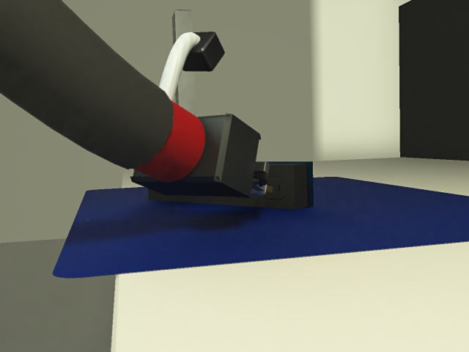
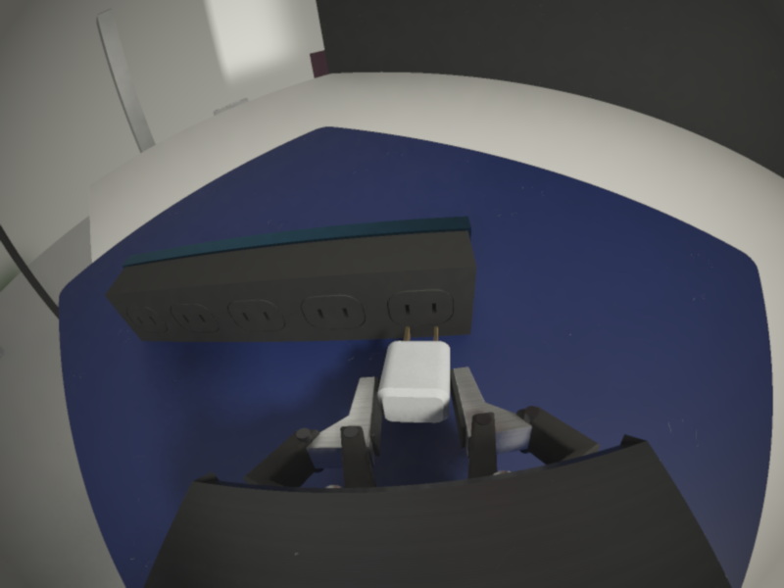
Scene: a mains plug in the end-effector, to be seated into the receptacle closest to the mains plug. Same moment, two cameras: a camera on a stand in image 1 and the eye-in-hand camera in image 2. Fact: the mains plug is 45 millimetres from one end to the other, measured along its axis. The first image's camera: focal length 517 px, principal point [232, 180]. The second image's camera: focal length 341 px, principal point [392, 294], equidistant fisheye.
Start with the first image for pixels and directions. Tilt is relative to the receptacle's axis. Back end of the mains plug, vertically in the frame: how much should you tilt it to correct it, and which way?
15°, down

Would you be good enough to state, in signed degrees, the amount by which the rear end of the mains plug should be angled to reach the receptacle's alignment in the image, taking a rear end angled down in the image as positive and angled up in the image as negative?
+15°

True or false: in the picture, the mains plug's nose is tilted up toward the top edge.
False
